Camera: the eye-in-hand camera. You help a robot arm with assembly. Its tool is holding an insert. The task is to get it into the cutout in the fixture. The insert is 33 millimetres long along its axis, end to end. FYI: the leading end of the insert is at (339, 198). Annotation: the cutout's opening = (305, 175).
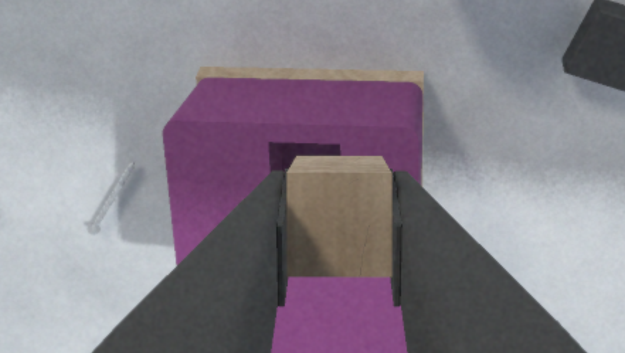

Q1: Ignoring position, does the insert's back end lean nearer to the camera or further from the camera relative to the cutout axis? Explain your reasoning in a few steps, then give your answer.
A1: Tip at (339, 198)
30 mm back along its center line: (339, 222)
If it were straight, that would be at (318, 279)
The difference has a component of 54.5 px nearer to the camera
At about 4.89 px/mm, that's 54.5 / 4.89 = 11.1 mm
Its back end leans asin(11.1 / 30) = 22° that way, so its tip points further from the camera
Answer: nearer

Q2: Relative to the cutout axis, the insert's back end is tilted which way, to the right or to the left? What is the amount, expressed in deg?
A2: 1° right

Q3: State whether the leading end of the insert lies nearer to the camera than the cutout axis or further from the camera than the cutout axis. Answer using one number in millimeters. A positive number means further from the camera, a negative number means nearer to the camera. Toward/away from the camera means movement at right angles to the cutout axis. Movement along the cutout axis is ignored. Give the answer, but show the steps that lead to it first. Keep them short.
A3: Tip at (339, 198), cutout at (305, 175)
Gap along the axis ≈ 40.4 mm
Pushed straight in, it lands at (358, 122)
Its miss has a component of 66.7 px nearer to the camera
Scale that way ≈ 3.5 px/mm
Offset = 66.7 / 3.5 = 19.1 mm
Answer: -19.1

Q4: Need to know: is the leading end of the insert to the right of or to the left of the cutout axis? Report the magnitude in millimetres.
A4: 9.1 mm right
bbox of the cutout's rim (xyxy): [268, 141, 341, 209]
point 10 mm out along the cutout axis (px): (299, 193)
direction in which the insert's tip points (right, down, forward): [0.00, -0.01, 1.00]
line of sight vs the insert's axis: 8°
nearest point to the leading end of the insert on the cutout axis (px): (275, 259)
